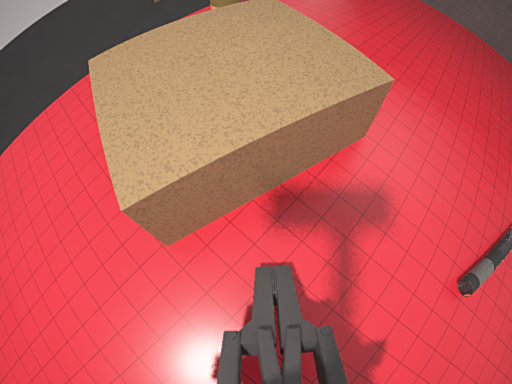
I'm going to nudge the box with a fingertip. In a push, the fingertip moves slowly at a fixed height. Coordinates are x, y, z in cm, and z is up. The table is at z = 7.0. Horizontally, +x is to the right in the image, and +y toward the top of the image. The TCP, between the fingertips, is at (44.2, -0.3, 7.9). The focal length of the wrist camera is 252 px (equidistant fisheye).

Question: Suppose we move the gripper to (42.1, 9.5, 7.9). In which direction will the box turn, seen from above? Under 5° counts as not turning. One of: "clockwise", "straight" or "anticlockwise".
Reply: straight

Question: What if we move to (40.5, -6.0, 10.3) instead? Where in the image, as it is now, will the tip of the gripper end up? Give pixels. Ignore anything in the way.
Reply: (199, 376)

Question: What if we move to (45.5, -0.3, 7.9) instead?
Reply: (292, 273)

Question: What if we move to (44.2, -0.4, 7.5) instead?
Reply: (271, 276)

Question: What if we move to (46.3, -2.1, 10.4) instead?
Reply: (318, 301)

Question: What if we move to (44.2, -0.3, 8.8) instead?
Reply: (273, 272)
